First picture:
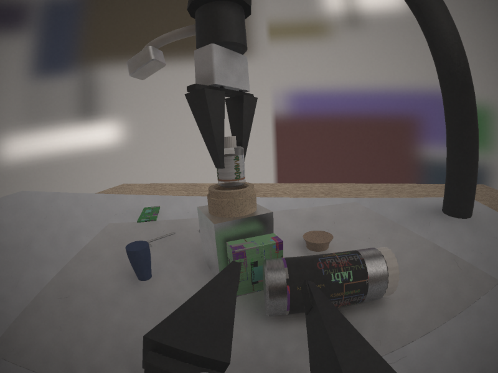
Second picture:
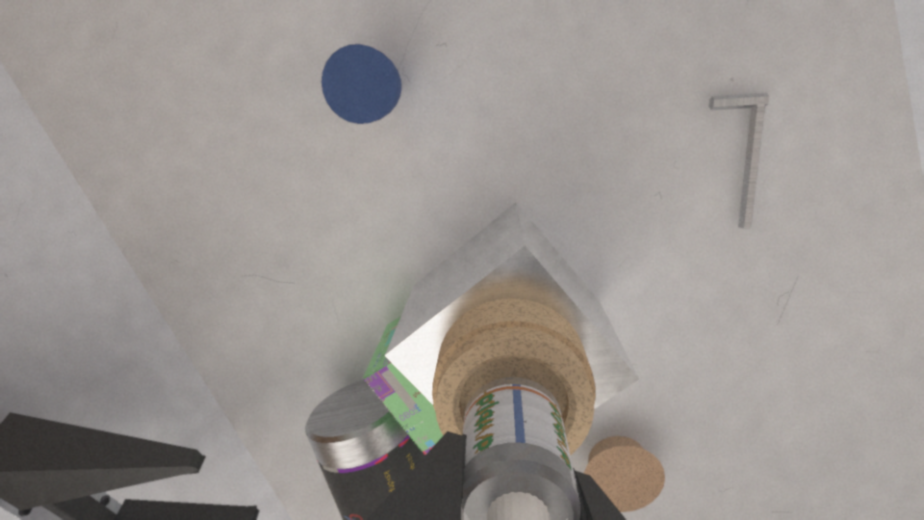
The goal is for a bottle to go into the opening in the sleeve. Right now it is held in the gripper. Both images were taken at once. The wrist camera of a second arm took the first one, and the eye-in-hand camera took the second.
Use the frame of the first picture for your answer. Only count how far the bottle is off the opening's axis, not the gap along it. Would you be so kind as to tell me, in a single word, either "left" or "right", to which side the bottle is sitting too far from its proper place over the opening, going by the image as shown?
right
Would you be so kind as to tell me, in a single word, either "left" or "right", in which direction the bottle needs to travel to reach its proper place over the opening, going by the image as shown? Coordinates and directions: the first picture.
left
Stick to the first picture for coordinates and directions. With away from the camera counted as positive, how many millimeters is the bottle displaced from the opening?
-0.9 mm
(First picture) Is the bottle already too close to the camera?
Yes
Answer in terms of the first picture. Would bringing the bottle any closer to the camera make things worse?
Yes
